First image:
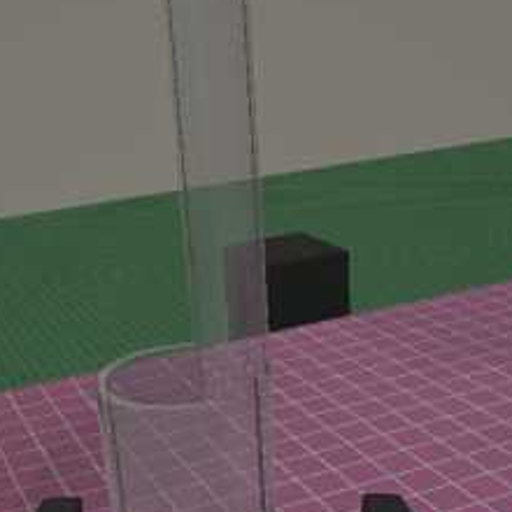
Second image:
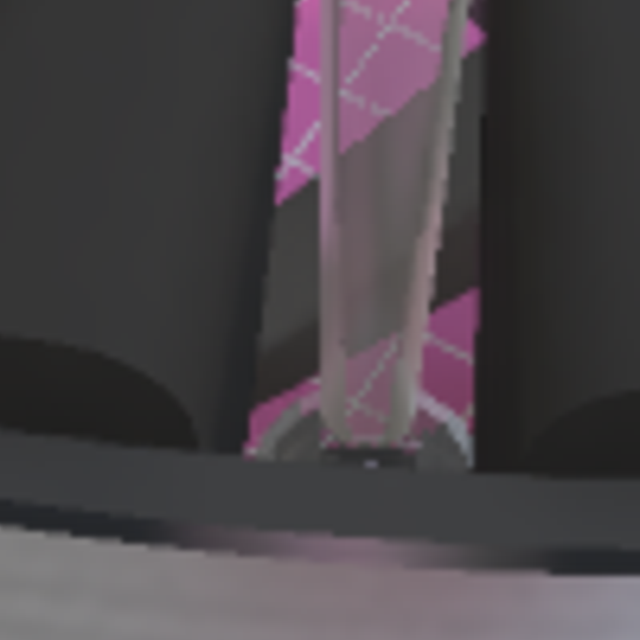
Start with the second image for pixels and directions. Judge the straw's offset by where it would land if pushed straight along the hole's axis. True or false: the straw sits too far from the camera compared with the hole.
True

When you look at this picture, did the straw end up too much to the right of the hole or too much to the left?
left

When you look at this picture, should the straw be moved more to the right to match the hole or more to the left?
right
